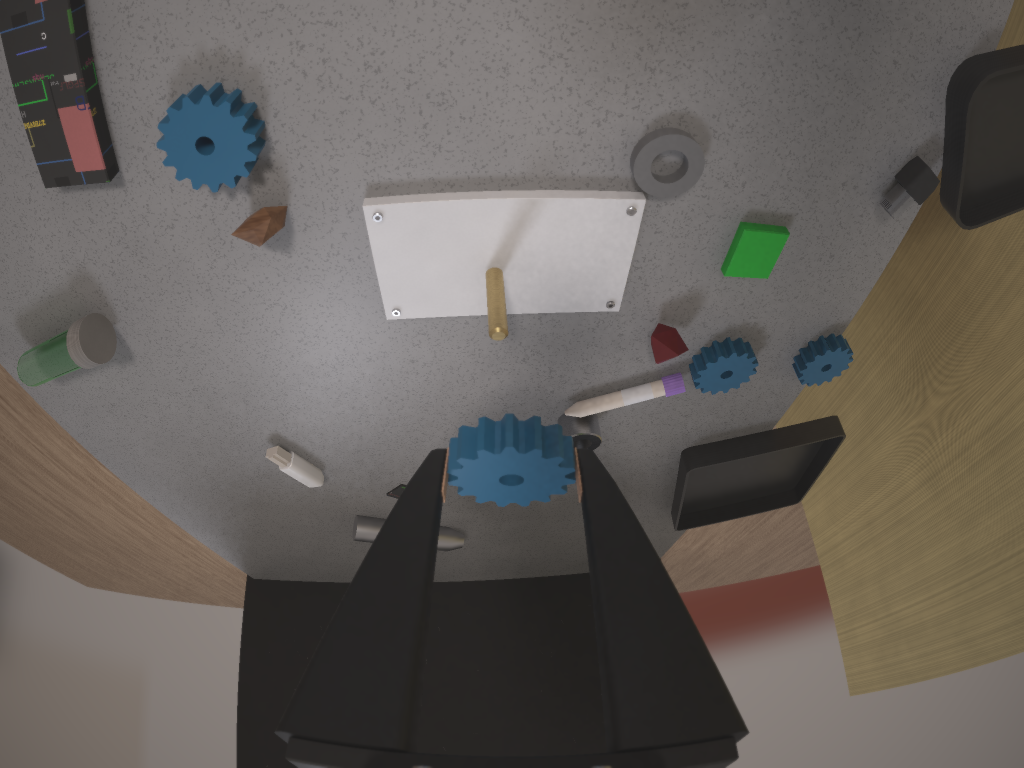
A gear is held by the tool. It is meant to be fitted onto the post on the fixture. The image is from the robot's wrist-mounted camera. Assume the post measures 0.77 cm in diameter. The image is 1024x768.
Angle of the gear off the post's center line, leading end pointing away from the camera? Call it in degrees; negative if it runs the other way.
2.6
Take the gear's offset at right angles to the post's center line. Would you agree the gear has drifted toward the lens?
Yes
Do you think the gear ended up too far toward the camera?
Yes
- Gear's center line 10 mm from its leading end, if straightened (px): (513, 476)
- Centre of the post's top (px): (498, 336)
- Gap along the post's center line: 50 mm
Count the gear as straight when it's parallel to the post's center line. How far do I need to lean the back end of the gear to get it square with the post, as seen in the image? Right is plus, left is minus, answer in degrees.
4.0°
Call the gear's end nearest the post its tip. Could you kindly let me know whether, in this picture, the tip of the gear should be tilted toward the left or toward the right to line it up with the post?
The tip should be tilted toward the left.
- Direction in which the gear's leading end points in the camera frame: [0.00, -0.79, 0.62]
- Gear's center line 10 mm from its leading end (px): (511, 475)
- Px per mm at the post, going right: 2.6
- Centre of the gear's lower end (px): (511, 449)
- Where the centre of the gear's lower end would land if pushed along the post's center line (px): (502, 334)
